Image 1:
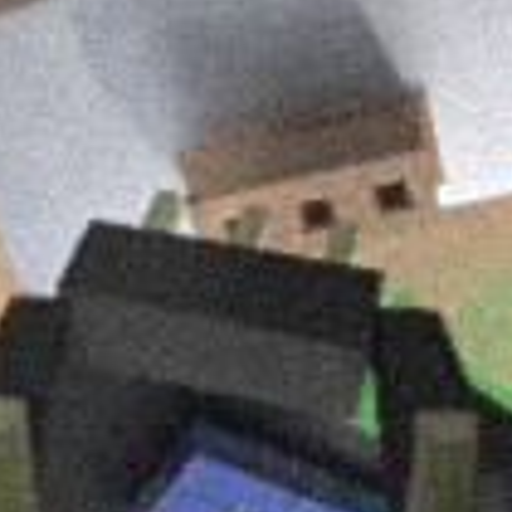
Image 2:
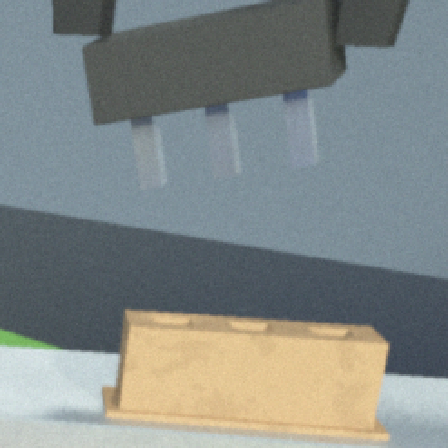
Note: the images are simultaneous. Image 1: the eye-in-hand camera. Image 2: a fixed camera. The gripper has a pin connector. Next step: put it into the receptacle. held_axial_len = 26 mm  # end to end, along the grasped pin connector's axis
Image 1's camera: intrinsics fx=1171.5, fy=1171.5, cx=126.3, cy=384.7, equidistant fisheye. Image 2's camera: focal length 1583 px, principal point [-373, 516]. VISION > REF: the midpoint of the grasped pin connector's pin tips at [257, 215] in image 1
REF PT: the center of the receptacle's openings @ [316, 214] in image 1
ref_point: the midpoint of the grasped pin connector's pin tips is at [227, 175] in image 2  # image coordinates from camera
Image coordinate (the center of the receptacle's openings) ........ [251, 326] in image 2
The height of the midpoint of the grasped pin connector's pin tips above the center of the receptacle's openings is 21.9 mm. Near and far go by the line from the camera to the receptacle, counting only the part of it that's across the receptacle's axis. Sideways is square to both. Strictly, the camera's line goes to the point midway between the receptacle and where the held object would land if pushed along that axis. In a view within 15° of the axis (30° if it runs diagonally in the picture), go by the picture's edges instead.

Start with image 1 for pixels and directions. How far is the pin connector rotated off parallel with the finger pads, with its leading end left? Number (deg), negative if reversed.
-13

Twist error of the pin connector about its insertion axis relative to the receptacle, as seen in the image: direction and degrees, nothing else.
clockwise 18°

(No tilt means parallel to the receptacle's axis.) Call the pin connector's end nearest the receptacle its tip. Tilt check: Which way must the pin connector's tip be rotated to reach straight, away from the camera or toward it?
The tip must be rotated 7° away from the camera.

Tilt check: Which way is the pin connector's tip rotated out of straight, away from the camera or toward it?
The tip is rotated 7° toward the camera.

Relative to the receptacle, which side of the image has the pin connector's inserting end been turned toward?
Right

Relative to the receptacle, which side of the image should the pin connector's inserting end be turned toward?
Left

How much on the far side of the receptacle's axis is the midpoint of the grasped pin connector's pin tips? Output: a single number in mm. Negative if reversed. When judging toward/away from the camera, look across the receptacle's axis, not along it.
-14.8

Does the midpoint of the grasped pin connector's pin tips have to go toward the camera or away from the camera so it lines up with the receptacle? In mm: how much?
14.8 mm away

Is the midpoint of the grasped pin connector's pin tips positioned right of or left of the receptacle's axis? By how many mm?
8.4 mm left

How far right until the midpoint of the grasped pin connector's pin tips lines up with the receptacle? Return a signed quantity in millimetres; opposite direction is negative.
+8.4

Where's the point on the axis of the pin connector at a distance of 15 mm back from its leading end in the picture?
[229, 293]

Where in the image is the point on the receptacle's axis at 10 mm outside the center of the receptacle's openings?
[319, 251]

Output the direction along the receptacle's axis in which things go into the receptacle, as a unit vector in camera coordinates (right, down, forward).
[0.08, -0.67, 0.74]

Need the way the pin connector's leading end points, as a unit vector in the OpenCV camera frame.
[0.30, -0.74, 0.60]

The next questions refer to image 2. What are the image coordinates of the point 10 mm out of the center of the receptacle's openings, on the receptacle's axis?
[261, 264]

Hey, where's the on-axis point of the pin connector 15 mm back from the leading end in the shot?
[215, 84]

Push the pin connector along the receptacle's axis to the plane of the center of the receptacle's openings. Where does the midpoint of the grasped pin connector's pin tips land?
[208, 305]

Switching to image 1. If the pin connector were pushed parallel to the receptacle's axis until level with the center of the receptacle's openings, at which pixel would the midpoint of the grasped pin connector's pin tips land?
[256, 134]

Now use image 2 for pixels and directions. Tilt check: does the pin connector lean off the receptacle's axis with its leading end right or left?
right

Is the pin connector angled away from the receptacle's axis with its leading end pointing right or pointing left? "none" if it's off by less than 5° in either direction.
right
